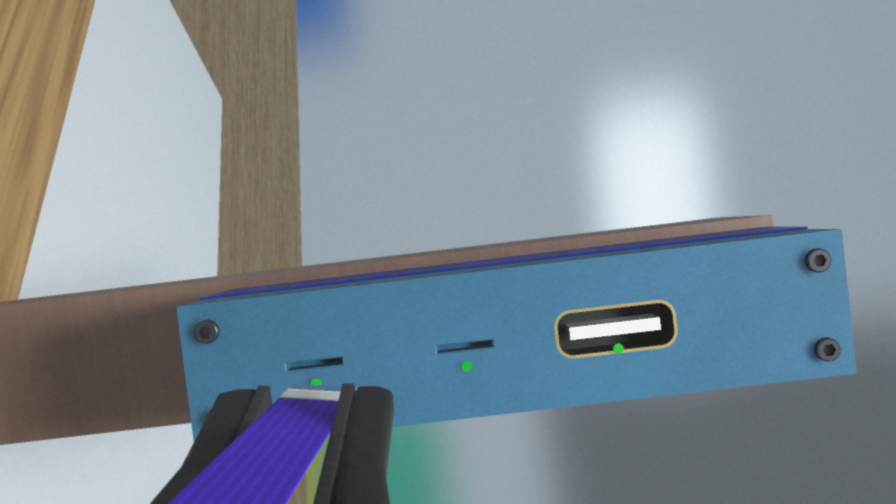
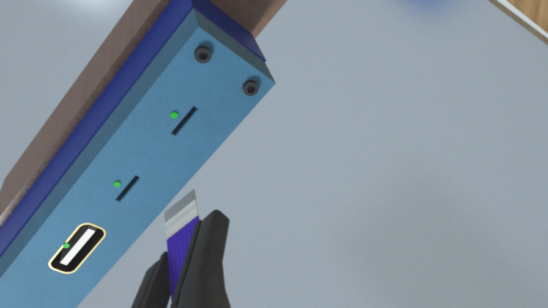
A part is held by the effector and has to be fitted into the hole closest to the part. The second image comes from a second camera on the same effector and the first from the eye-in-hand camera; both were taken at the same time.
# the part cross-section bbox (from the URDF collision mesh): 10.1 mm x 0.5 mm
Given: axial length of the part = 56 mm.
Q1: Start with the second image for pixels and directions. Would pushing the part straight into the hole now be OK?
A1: Not yet. Roll the part 10° counterclockwise, as seen from its back end. Shift the part 4.4 mm right and 5.7 mm closer to the camera. Then push it straight in.

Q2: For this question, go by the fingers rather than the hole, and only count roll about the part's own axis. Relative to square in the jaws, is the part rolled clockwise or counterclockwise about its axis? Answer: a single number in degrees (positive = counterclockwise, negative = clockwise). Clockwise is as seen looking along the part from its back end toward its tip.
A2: -5
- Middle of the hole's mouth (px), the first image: (313, 364)
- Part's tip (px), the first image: (324, 387)
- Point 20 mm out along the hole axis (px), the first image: (293, 384)
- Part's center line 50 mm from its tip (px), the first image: (239, 490)
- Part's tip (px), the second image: (179, 201)
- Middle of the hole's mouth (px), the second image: (184, 121)
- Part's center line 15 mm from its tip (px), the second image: (184, 243)
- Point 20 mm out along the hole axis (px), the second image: (191, 159)
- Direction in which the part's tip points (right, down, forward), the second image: [-0.23, -0.56, 0.79]
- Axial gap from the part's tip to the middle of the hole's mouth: 29.5 mm
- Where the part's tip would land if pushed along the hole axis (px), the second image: (172, 138)
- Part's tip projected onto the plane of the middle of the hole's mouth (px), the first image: (349, 357)

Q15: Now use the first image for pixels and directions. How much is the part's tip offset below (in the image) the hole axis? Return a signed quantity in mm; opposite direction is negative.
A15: -1.4

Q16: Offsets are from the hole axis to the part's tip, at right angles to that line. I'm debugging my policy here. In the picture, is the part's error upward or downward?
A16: Upward
